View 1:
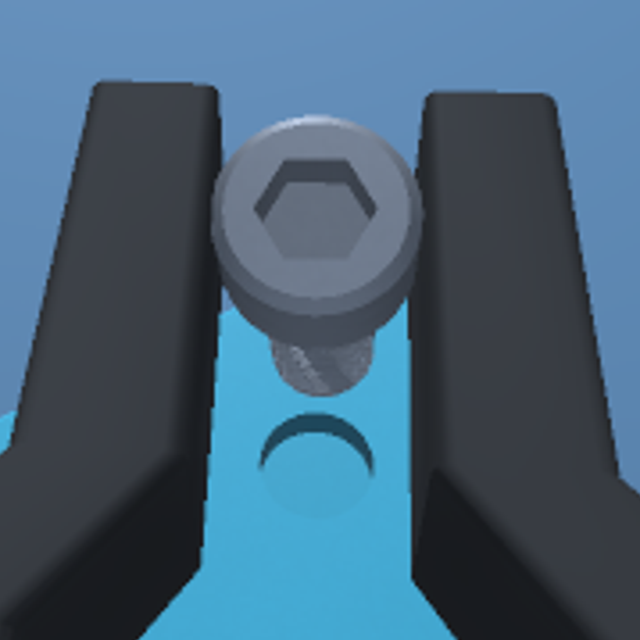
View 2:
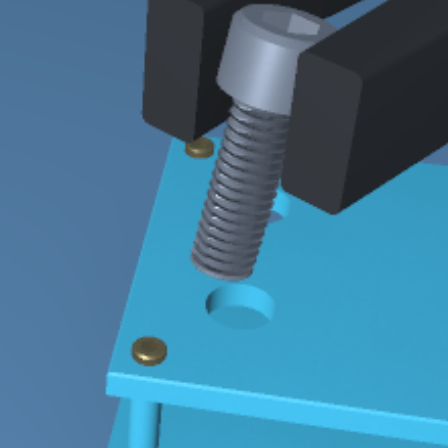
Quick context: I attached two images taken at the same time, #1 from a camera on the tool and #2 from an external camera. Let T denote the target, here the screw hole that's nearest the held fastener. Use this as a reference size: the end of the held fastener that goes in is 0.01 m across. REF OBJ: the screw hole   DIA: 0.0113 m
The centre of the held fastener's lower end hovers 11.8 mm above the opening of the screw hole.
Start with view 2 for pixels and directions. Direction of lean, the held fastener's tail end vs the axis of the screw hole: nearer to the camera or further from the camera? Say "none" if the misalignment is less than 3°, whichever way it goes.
further
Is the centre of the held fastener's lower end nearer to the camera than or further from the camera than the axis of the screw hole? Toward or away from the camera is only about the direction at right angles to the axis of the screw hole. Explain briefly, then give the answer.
View 2: tip at (220, 265), screw hole at (240, 306)
View 1: tip at (322, 347), screw hole at (316, 464)
Let g be the gap along the axis, d the offset away from view 2's camera, and s the offset to the right in view 2
s ≈ -3.8 mm
In view 2 it looks 5.7 mm out along the axis: 0.77 g + 0.63 d + 0.01 s = 5.7
In view 1 it looks 10.9 mm out along the axis: 0.42 g - 0.75 d - 0.51 s = 10.9
Solving: g = 11.8 mm, d = -5.3 mm
Final answer: nearer
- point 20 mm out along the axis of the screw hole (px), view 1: (320, 367)
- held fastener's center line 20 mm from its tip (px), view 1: (319, 282)
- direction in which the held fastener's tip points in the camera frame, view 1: [0.09, 0.40, 0.91]
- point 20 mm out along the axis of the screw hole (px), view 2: (253, 201)
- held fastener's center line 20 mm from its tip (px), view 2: (256, 142)
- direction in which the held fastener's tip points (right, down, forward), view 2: [-0.20, 0.81, 0.56]
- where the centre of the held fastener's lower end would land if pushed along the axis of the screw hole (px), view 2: (214, 325)
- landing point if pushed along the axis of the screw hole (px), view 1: (319, 404)
